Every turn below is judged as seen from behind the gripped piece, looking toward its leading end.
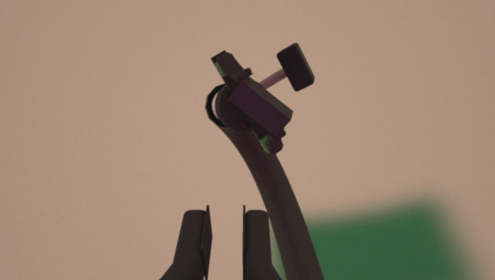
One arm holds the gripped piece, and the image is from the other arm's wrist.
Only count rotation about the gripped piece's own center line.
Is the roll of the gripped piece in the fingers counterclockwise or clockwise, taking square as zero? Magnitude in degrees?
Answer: 23 degrees clockwise
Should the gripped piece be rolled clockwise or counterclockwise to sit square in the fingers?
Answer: Counterclockwise
